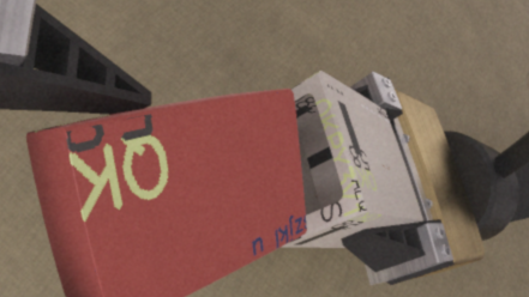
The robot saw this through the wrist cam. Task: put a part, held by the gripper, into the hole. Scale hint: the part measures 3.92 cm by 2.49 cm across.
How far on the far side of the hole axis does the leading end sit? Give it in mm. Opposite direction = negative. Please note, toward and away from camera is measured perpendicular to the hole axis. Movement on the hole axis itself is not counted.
-13
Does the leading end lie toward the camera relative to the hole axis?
yes
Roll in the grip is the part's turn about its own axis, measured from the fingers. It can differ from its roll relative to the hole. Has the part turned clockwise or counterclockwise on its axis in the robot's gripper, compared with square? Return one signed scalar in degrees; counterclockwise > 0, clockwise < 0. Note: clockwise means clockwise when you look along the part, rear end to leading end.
-7
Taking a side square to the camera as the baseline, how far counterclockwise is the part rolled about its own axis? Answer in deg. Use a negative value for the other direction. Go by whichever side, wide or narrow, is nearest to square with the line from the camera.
-15
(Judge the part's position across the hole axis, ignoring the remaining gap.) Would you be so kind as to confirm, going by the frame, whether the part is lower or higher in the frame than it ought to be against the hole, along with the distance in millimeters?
Lower, 4 mm
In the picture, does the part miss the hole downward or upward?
It misses downward in the picture.
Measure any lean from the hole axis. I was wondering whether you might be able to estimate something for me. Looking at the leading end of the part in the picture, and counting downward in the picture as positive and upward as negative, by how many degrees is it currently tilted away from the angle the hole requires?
-21°
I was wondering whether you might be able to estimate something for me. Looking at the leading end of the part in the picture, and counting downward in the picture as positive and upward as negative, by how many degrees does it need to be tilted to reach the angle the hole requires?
+21°
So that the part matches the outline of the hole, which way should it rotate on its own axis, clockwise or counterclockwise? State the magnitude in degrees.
counterclockwise, 27 deg
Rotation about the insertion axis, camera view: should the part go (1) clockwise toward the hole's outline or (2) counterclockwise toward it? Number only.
2
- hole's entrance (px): [297, 157]
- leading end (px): [265, 162]
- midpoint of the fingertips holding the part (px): [135, 210]
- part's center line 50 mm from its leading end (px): [103, 215]
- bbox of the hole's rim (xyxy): [256, 90, 345, 225]
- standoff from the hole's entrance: 31 mm
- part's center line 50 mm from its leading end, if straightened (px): [104, 125]
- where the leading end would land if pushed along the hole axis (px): [324, 176]
